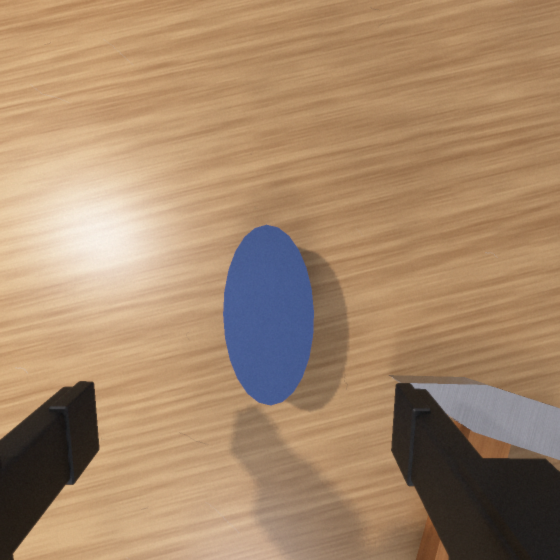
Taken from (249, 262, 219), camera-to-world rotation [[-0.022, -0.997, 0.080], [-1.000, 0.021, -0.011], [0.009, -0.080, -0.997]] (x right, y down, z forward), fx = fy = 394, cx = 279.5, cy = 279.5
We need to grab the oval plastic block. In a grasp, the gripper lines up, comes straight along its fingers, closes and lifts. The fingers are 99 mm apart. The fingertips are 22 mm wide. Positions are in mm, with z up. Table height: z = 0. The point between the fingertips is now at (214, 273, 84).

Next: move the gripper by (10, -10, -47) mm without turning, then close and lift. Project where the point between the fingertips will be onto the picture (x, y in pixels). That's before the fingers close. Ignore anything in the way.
(275, 365)

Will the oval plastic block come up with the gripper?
No
